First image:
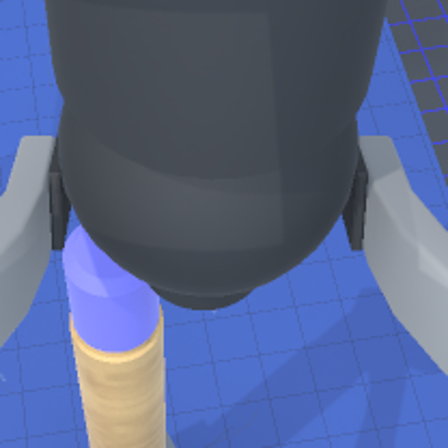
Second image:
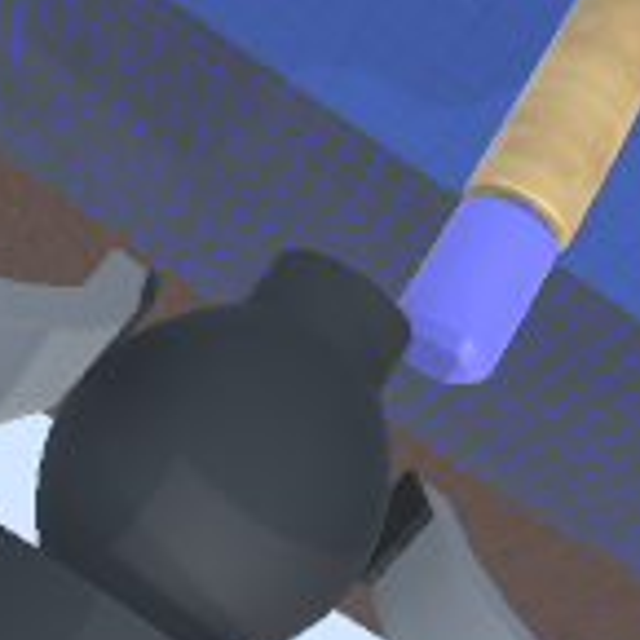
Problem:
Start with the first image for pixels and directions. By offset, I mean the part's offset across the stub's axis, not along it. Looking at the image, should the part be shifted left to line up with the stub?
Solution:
Yes
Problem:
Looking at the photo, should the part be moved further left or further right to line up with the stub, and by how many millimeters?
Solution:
Further left, 14 mm
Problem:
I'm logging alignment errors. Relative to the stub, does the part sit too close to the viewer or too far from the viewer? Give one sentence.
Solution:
It sits too close to the viewer.
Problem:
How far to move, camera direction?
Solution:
2 mm away from the camera.
